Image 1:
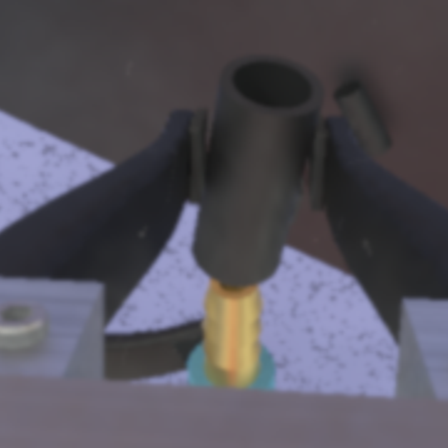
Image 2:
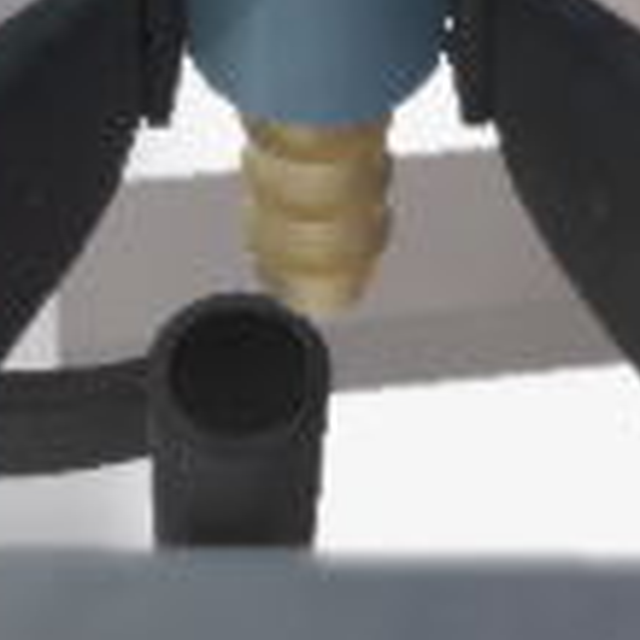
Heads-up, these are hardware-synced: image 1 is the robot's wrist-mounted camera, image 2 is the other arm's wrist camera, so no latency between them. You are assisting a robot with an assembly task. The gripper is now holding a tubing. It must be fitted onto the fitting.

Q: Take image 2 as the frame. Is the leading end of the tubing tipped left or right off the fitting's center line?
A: right
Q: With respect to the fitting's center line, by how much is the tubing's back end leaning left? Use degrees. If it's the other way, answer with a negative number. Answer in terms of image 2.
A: 2
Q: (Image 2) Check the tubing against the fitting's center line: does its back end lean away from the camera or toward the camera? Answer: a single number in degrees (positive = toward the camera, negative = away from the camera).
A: -8
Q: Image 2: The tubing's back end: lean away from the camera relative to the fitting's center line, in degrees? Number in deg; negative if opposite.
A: 8
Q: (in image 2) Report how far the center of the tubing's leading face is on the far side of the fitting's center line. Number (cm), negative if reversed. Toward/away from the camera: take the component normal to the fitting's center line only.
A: 0.07
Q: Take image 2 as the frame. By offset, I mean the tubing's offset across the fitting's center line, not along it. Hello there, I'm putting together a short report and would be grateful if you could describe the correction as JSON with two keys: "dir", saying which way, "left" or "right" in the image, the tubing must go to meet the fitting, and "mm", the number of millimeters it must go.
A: {"dir": "right", "mm": 6.9}
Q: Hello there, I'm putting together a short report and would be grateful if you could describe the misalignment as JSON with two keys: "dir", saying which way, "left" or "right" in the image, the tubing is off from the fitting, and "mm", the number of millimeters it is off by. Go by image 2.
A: {"dir": "left", "mm": 6.9}
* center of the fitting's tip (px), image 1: [233, 281]
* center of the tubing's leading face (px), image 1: [235, 253]
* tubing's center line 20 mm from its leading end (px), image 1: [253, 173]
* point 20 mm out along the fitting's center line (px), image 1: [235, 206]
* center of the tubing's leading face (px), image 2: [238, 371]
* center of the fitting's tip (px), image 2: [315, 269]
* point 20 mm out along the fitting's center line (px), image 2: [315, 412]
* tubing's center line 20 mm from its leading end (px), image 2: [236, 474]
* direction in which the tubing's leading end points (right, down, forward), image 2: [0.03, -0.68, -0.73]
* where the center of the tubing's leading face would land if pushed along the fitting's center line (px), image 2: [234, 264]
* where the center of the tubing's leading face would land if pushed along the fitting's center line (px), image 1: [234, 307]
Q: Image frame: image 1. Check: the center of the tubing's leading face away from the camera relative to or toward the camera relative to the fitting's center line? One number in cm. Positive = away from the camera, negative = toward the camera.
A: -0.70
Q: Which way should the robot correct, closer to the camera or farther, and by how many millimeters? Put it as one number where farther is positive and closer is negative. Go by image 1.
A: +7.0 mm
